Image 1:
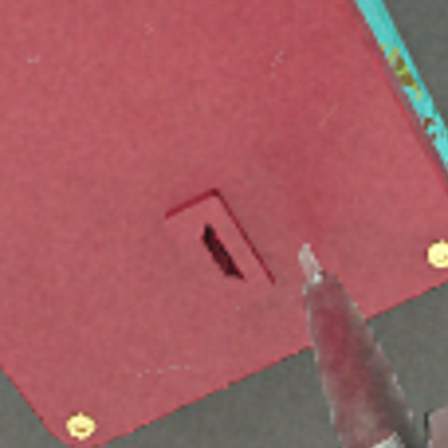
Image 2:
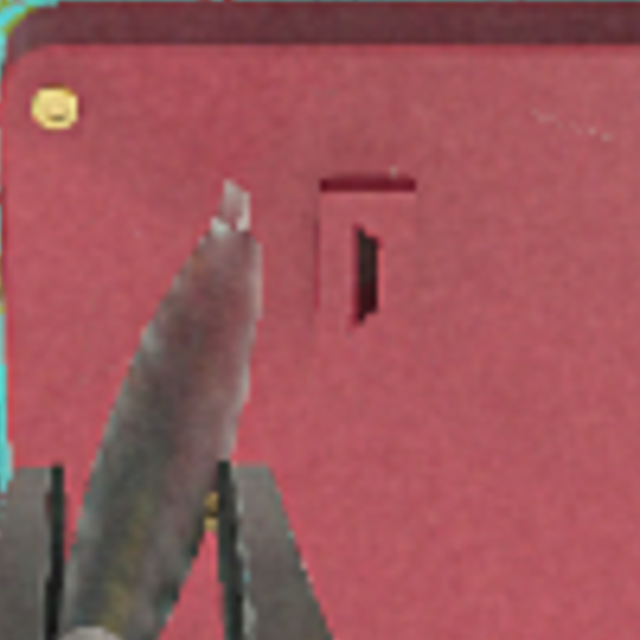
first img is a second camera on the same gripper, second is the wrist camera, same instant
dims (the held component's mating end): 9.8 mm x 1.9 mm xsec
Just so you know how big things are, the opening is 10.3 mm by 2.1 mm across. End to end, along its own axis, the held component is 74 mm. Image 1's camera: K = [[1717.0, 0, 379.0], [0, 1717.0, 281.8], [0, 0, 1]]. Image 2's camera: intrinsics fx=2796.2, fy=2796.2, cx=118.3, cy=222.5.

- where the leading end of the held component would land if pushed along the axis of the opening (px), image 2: [238, 211]
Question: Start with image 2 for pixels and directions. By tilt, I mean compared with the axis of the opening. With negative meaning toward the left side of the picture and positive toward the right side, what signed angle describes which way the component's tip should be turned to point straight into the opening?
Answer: -7°
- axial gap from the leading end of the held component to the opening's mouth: 3 mm
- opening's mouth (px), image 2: [367, 277]
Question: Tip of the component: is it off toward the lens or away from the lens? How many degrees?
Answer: Away from the lens, 5°
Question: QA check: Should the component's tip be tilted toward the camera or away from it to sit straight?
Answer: The tip should be tilted 5° toward the camera.
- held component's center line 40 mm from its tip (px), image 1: [375, 425]
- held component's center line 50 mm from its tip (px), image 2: [150, 496]
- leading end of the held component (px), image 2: [238, 229]
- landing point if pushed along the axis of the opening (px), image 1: [313, 257]
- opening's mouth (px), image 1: [220, 256]
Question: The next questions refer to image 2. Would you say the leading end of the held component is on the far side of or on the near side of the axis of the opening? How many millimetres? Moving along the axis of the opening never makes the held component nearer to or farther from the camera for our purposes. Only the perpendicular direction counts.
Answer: near side, 8 mm
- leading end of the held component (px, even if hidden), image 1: [314, 268]
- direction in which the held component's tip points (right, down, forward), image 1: [-0.22, -0.49, 0.84]
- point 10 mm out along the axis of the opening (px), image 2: [372, 333]
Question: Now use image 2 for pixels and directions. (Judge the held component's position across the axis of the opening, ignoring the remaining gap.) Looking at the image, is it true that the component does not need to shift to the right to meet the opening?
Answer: No
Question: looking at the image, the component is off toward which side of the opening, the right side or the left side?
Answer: the left side
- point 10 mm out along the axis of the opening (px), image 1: [218, 290]
